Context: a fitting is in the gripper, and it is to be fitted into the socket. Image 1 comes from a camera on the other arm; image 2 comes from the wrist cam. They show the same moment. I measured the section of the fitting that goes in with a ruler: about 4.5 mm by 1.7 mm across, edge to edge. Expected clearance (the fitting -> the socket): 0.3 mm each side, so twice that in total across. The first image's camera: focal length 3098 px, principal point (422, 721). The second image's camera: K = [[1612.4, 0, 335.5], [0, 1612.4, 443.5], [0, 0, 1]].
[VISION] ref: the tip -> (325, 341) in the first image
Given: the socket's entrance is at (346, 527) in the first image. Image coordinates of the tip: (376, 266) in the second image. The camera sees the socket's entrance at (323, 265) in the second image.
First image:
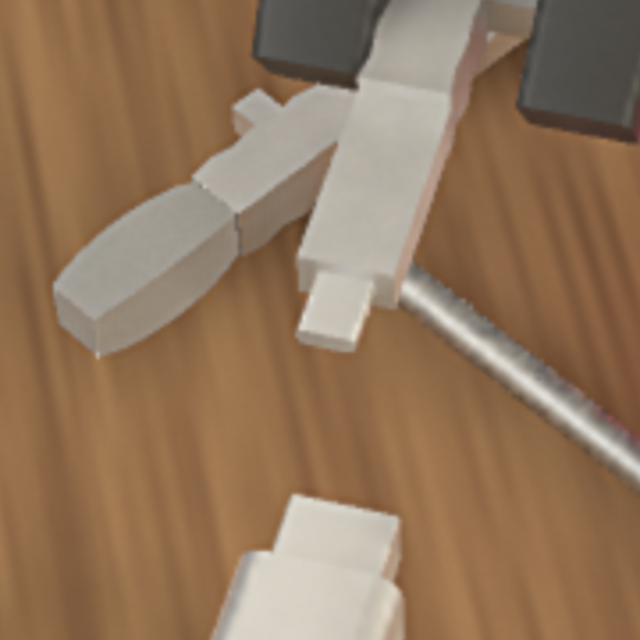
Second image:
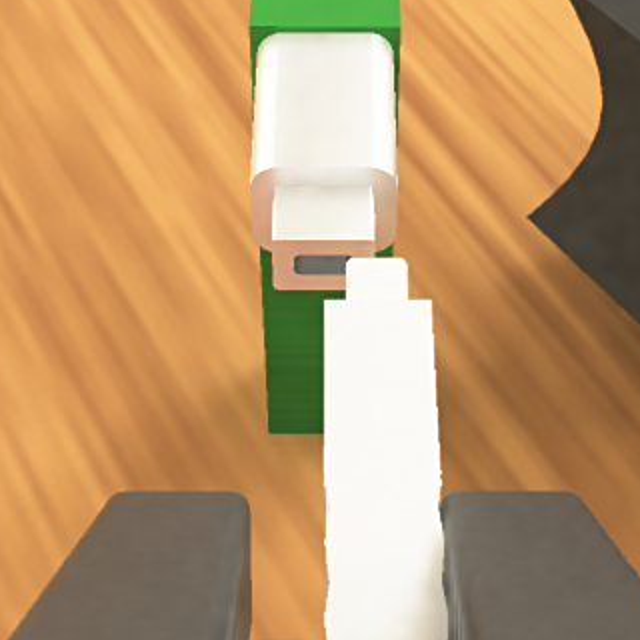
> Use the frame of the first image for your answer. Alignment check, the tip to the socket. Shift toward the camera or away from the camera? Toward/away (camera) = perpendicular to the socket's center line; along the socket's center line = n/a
away

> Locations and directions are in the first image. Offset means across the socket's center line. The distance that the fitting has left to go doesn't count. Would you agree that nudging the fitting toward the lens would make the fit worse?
Yes

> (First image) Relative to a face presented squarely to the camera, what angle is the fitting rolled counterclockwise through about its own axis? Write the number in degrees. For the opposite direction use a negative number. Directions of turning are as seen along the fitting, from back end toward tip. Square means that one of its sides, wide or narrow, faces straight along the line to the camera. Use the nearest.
-14
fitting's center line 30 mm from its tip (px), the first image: (428, 48)
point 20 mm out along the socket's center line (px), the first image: (415, 322)
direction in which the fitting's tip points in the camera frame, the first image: [-0.25, 0.83, -0.50]
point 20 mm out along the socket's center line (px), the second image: (321, 450)
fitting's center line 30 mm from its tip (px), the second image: (384, 599)
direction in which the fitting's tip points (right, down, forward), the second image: [0.00, -0.76, 0.65]
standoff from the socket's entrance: 9.7 mm
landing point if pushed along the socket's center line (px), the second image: (374, 180)
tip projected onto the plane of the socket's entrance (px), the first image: (289, 444)

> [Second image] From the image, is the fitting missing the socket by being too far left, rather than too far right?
No
